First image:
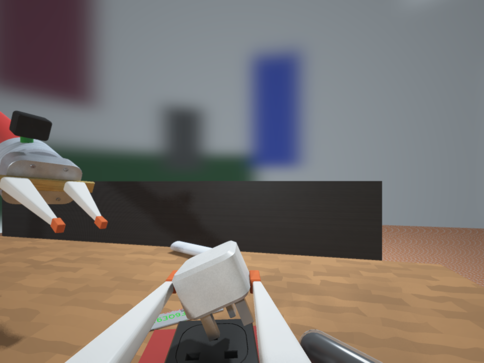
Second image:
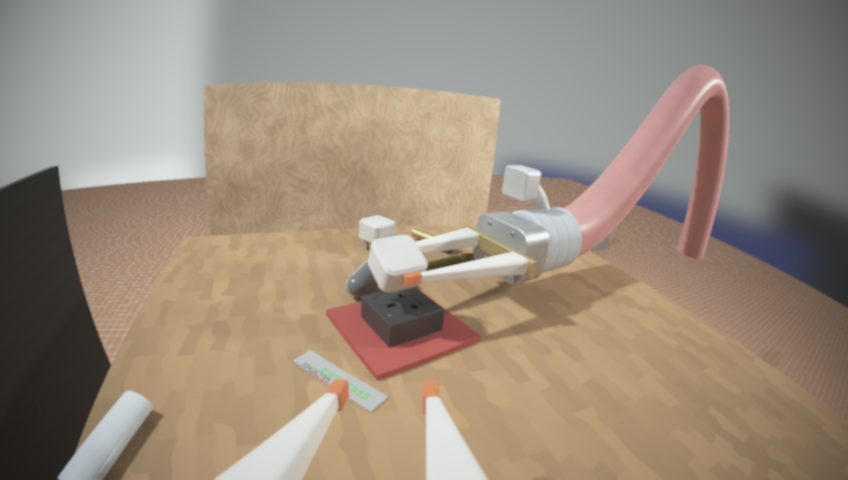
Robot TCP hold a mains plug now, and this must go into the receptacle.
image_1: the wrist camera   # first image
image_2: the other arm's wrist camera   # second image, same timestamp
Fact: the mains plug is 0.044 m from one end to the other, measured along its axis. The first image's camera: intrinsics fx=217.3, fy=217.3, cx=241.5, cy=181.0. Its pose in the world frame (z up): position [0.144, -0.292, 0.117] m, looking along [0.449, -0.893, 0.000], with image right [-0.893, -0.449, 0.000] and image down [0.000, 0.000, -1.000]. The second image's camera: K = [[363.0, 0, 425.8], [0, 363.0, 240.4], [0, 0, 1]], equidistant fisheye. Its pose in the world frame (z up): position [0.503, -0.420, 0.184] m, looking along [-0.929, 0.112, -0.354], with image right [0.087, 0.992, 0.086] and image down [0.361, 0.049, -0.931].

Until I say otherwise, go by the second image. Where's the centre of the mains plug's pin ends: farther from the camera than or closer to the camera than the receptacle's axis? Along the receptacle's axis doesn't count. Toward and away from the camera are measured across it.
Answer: Farther
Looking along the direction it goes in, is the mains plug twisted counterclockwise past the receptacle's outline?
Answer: No.
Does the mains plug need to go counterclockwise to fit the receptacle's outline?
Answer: Yes
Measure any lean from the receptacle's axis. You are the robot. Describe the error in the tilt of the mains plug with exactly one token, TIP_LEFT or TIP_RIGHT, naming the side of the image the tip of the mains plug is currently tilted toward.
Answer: TIP_LEFT
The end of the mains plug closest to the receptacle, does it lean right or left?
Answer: It leans left.
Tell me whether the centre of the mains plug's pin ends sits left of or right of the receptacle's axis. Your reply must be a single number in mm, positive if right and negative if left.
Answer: -8.1
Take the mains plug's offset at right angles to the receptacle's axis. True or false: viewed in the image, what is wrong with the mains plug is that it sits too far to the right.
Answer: False
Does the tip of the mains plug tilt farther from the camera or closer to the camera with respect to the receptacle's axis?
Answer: Farther
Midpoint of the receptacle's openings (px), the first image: [213, 343]
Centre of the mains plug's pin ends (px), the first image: [233, 320]
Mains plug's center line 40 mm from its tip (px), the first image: [208, 262]
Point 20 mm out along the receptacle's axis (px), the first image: [213, 311]
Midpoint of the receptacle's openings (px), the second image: [398, 303]
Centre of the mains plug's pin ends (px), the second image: [390, 285]
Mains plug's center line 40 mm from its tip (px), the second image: [399, 255]
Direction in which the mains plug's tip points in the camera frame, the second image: [-0.25, 0.71, 0.66]
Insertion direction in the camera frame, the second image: [-0.09, 0.93, 0.35]
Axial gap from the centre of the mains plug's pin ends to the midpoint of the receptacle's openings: 12.6 mm
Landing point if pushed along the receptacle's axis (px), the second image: [389, 297]
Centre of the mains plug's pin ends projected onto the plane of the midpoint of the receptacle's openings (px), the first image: [233, 340]
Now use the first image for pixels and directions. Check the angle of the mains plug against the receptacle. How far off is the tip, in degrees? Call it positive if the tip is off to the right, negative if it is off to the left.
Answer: +23°
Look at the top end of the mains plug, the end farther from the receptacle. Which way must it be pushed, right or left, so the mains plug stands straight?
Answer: Right
